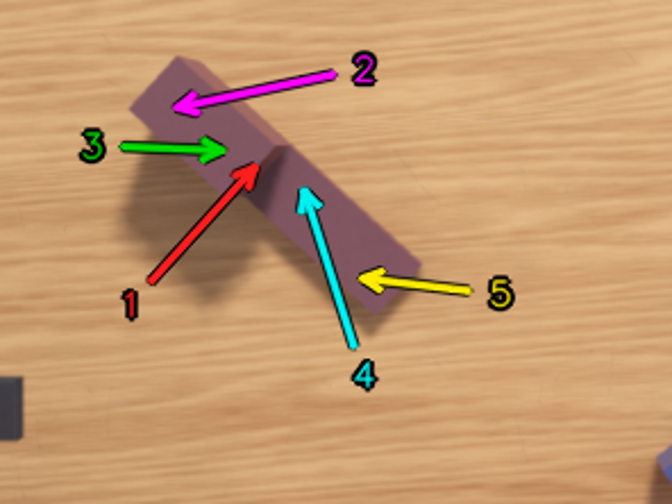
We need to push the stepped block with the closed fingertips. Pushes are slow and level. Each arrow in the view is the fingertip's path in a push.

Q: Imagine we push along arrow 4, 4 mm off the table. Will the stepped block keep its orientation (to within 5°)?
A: No

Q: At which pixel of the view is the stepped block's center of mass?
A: (242, 152)

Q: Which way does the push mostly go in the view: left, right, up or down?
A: up

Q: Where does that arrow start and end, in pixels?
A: From (353, 345) to (304, 191)
